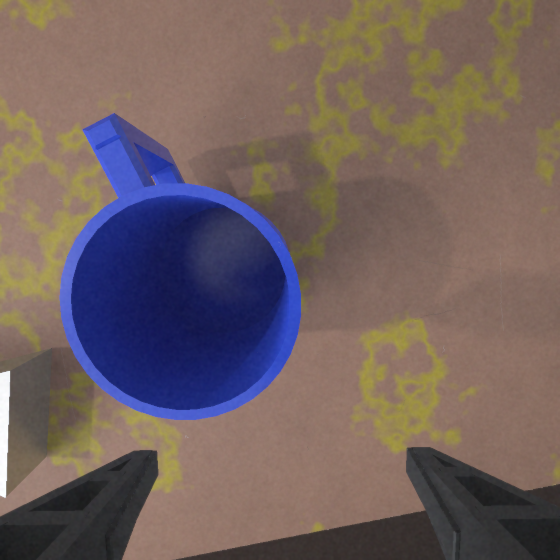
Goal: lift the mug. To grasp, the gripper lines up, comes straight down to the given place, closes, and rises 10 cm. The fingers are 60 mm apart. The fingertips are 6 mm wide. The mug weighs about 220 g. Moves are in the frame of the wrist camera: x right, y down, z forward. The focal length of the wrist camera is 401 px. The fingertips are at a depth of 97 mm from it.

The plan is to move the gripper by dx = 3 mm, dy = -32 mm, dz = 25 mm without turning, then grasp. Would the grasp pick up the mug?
No
